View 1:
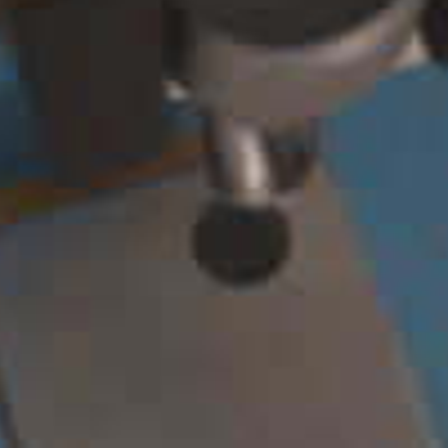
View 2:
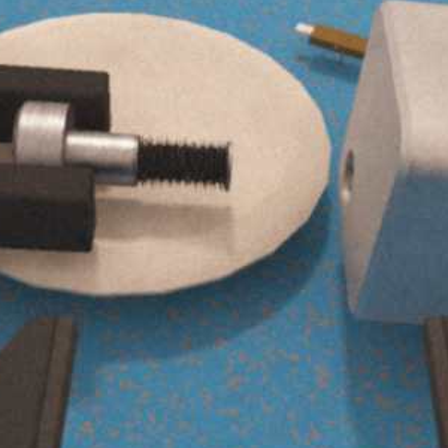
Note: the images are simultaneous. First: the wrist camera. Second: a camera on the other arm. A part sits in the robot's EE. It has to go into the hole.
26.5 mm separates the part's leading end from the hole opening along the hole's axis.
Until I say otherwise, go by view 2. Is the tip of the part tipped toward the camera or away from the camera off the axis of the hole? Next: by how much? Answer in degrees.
away, 1°

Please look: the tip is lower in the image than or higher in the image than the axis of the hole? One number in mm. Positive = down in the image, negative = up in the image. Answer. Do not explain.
0.0

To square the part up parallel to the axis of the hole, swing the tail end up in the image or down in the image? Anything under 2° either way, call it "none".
none
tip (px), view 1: (256, 158)
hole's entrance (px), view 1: (240, 238)
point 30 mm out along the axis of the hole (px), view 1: (260, 142)
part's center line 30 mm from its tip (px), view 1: (272, 22)
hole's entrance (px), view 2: (348, 176)
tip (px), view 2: (230, 166)
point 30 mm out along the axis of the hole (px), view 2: (214, 165)
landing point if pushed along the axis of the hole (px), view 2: (348, 176)
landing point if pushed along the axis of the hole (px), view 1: (239, 240)
